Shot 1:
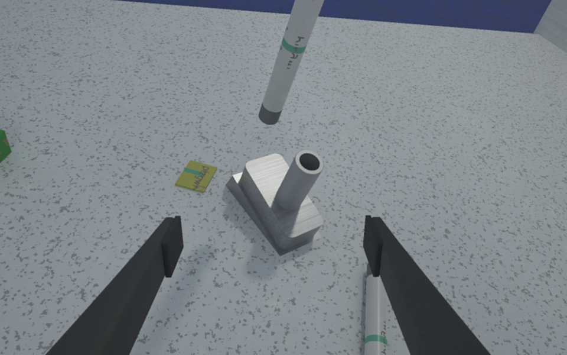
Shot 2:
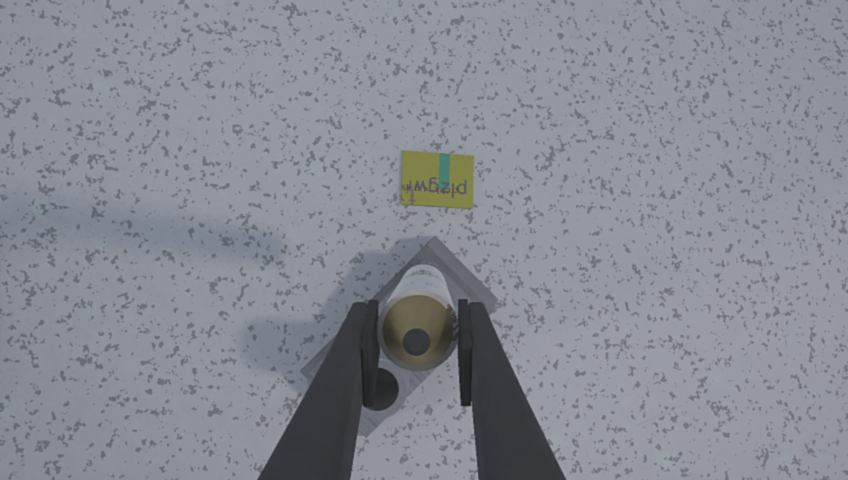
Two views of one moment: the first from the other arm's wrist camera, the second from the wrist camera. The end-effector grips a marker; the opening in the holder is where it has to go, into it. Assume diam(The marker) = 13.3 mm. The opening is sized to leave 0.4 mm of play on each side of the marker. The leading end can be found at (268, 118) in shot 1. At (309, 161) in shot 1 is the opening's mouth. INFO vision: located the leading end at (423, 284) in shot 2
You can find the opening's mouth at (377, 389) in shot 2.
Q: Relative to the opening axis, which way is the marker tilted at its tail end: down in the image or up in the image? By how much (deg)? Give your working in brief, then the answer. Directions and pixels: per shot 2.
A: Leading end at (423, 284)
50 mm back along its center line: (422, 298)
If it were straight, that would be at (421, 303)
The difference has a component of 4.9 px up in the image
At about 4.14 px/mm, that's 4.9 / 4.14 = 1.2 mm
Its tail end leans asin(1.2 / 50) = 1° that way, so its leading end points down in the image
Answer: 1° up
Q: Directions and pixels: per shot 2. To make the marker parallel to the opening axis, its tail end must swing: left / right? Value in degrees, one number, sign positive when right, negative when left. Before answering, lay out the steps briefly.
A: Leading end at (423, 284)
50 mm back along its center line: (422, 298)
If it were straight, that would be at (421, 303)
The difference has a component of 0.6 px right
At about 4.15 px/mm, that's 0.6 / 4.15 = 0.1 mm
Its tail end leans asin(0.1 / 50) = 0° that way
Answer: 0
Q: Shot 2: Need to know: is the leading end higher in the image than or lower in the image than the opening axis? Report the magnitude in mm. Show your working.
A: Leading end at (423, 284), opening at (377, 389)
Gap along the axis ≈ 7.9 mm
Pushed straight in, it lands at (424, 281)
Its miss has a component of 107.4 px up in the image
Scale that way ≈ 3.11 px/mm
Offset = 107.4 / 3.11 = 34.5 mm
Answer: 34.5 mm higher
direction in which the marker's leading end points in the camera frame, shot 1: [-0.27, 0.57, 0.77]
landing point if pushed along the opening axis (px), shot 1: (265, 126)
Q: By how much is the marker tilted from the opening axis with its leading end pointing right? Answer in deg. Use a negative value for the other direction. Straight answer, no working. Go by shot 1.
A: 1
